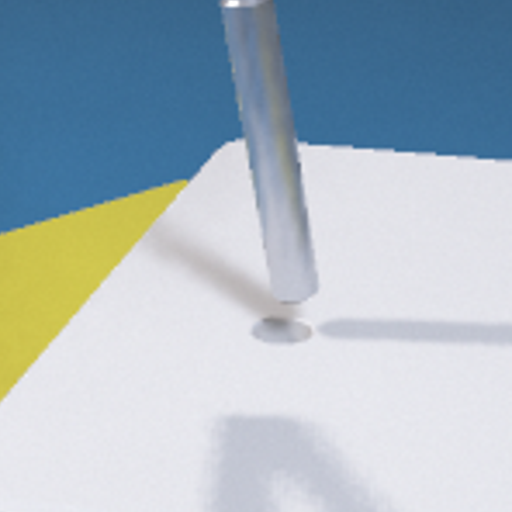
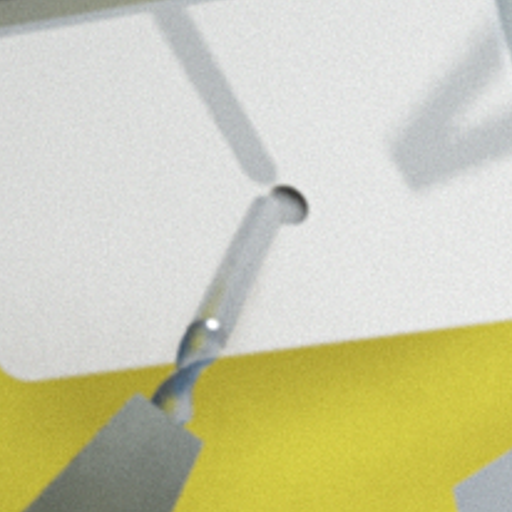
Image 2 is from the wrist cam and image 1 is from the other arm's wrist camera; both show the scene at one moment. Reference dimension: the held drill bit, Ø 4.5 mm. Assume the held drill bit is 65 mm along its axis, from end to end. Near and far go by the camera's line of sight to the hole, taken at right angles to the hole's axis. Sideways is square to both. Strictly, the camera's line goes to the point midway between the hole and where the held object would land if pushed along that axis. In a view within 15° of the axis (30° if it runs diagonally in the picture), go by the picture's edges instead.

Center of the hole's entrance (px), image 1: [283, 330]
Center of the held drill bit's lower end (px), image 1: [296, 293]
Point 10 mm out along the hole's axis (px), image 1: [282, 230]
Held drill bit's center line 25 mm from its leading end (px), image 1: [253, 39]
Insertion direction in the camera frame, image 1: [0.02, 0.89, 0.46]
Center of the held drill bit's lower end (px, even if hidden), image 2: [268, 208]
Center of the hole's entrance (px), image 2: [286, 205]
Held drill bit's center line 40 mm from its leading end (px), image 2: [177, 396]
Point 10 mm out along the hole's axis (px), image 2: [256, 237]
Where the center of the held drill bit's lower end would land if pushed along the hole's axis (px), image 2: [278, 197]
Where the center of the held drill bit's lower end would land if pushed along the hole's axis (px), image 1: [296, 328]

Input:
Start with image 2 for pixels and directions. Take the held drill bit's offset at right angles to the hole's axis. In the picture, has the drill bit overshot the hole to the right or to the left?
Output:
It has overshot to the left.

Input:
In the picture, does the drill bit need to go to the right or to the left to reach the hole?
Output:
It needs to go to the right.

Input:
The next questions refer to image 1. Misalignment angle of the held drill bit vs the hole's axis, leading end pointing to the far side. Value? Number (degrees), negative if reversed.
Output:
+4

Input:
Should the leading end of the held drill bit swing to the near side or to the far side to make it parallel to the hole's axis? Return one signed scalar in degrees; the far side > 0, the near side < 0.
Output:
-4

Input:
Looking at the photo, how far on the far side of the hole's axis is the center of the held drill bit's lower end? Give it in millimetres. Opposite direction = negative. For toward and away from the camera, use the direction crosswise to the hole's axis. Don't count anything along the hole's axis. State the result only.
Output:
+0.3
